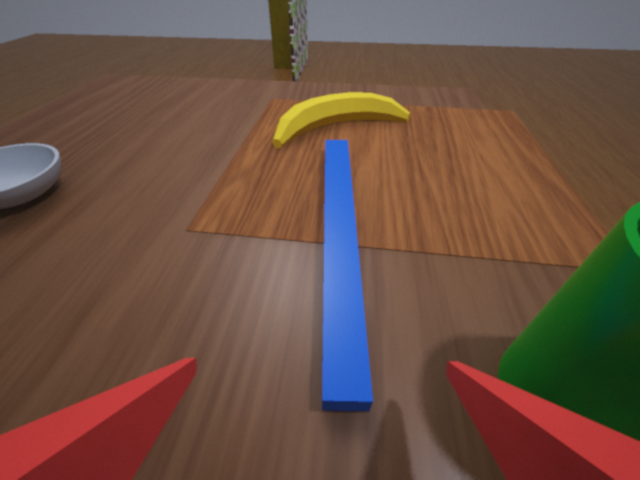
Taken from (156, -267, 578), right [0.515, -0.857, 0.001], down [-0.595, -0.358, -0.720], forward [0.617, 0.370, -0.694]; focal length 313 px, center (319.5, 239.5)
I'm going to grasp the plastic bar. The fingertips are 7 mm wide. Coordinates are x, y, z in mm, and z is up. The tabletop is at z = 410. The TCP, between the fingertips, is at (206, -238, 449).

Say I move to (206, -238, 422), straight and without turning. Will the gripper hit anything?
No.

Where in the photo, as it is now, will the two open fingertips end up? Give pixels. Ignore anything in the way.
(211, 389) and (430, 392)

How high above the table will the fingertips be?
12 mm
